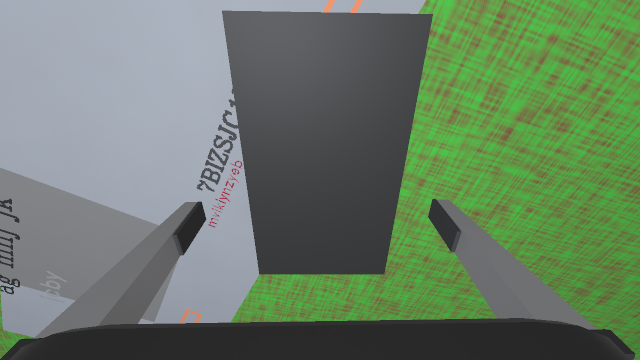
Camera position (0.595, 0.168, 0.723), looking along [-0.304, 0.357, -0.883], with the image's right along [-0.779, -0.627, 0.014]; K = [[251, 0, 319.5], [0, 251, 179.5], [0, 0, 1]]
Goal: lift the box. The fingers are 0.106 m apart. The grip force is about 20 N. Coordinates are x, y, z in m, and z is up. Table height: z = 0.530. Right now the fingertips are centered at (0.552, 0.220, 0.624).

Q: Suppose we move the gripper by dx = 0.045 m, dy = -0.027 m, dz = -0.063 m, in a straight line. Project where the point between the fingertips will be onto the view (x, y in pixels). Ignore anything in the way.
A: (286, 80)

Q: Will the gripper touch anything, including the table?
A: Yes
